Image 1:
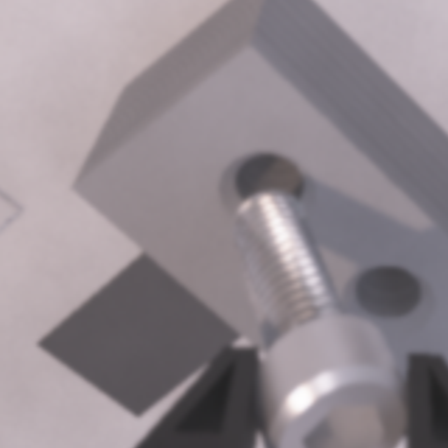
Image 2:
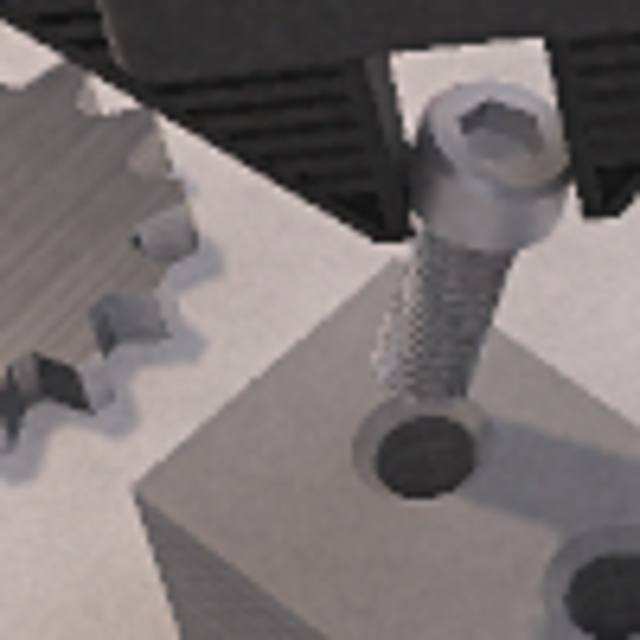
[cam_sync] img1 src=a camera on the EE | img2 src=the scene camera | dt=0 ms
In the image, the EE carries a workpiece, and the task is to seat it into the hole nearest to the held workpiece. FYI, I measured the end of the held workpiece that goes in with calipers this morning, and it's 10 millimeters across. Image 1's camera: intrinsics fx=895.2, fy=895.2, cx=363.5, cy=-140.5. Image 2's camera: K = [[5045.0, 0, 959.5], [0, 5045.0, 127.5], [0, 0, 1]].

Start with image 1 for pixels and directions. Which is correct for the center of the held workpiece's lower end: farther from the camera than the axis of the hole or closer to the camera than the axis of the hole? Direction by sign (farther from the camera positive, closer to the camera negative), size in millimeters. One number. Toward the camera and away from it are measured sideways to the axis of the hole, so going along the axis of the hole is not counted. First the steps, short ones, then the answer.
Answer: Image 1: tip at (267, 220), hole at (267, 192)
Image 2: tip at (422, 373), hole at (423, 445)
Let g be the gap along the axis, d the offset away from image 1's camera, and s the offset to the right in image 1
s ≈ 0.8 mm
In image 1 it looks 3.5 mm out along the axis: 0.65 g + 0.76 d = 3.5
In image 2 it looks 6.9 mm out along the axis: 0.61 g - 0.75 d - 0.27 s = 6.9
Solving: g = 8.4 mm, d = -2.6 mm
So: -2.6
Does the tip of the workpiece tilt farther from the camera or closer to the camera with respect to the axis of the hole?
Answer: farther
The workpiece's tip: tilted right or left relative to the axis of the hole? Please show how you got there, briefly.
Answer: Tip at (267, 220)
30 mm back along its center line: (330, 400)
If it were straight, that would be at (225, 424)
The difference has a component of 97.9 px right
At about 9.54 px/mm, that's 97.9 / 9.54 = 10.3 mm
Its back end leans asin(10.3 / 30) = 20° that way, so its tip points left
So: left
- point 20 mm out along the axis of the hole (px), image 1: (244, 301)
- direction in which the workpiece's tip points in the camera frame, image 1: [-0.32, -0.26, 0.91]
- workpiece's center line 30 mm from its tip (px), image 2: (491, 167)
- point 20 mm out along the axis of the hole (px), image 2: (392, 322)
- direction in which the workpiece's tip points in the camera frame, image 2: [-0.29, 0.68, 0.68]
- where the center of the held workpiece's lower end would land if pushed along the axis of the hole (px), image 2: (434, 424)
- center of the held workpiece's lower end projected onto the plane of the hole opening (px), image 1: (275, 179)
